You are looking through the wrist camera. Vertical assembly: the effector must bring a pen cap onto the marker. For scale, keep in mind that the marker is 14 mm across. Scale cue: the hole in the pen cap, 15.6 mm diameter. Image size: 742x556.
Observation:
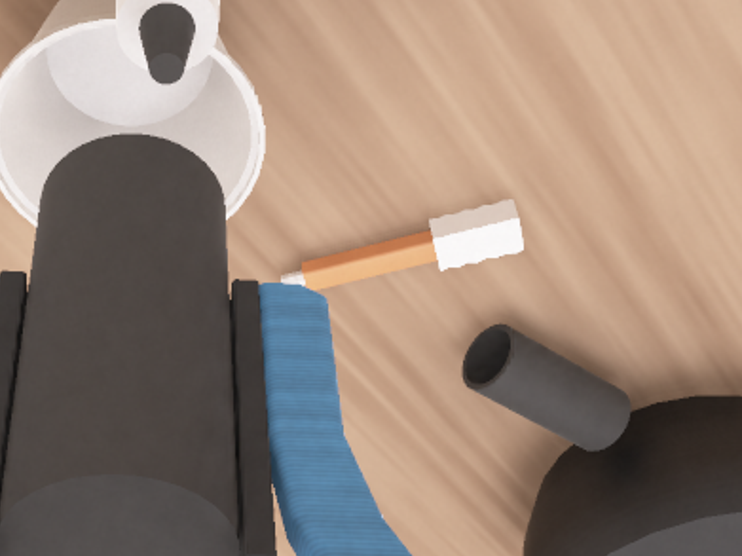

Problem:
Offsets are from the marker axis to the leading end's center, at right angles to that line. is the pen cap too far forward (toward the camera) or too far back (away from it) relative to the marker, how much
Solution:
too far forward, 1.5 mm
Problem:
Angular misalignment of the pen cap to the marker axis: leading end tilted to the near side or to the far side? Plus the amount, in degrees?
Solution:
0 degrees
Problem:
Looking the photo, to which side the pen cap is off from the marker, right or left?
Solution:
Left
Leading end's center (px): [132, 210]
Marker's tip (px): [166, 69]
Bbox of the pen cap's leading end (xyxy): [40, 131, 225, 279]
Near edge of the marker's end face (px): [167, 53]
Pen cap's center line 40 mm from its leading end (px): [118, 531]
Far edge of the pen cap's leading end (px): [131, 279]
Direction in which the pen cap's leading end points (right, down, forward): [0.03, -0.73, 0.69]
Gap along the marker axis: 29.0 mm
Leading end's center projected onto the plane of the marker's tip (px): [139, 57]
